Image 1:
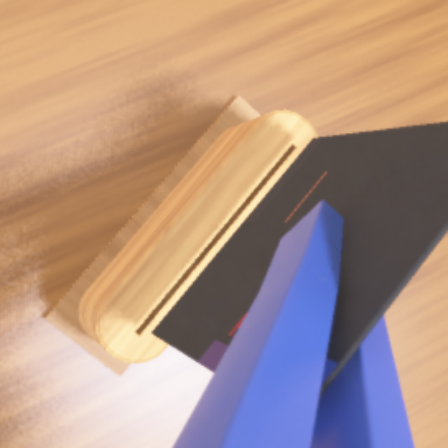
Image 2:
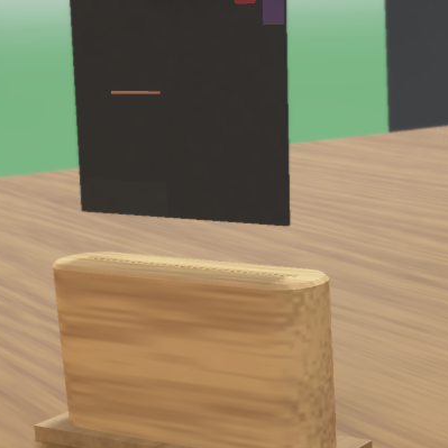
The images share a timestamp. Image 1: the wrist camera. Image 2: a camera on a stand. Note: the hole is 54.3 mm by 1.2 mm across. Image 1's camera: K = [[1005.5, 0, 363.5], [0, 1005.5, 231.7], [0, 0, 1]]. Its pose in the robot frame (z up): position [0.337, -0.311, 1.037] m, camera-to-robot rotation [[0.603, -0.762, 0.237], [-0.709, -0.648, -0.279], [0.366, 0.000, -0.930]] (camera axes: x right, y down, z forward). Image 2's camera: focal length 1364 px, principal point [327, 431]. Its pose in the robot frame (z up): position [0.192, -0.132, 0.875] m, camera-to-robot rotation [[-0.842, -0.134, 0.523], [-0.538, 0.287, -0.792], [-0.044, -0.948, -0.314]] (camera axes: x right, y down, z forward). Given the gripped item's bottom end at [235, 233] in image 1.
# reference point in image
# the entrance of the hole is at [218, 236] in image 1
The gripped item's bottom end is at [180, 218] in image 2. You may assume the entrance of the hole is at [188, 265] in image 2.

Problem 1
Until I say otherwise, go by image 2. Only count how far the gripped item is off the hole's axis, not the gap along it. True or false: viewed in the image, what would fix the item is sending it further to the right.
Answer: True
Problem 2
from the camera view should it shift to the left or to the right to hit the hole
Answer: to the right
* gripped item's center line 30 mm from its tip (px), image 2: [175, 68]
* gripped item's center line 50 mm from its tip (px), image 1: [322, 246]
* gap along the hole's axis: 9.7 mm
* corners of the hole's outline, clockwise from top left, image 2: [91, 257], [95, 256], [293, 274], [290, 275]
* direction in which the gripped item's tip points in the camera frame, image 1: [-0.41, -0.04, 0.91]
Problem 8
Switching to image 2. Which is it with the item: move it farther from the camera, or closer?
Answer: Move it closer to the camera, 1.3 mm.
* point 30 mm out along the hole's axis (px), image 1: [254, 237]
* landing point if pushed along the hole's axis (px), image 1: [224, 233]
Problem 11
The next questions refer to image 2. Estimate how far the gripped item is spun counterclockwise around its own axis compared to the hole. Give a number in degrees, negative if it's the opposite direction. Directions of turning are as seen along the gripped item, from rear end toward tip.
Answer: 0
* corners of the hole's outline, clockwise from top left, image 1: [289, 147], [293, 150], [143, 331], [138, 328]
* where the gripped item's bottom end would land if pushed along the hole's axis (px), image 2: [184, 264]
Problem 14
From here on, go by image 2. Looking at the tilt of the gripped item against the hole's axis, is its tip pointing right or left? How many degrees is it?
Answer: left, 2 deg
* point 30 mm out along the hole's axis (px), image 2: [176, 118]
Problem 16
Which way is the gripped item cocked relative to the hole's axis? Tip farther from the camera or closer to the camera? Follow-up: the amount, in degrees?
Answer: closer, 3 deg
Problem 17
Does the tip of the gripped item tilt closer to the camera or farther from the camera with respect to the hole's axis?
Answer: closer
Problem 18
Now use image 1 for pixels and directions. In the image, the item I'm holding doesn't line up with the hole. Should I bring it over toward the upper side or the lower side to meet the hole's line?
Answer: lower
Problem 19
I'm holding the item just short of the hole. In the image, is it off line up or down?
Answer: up
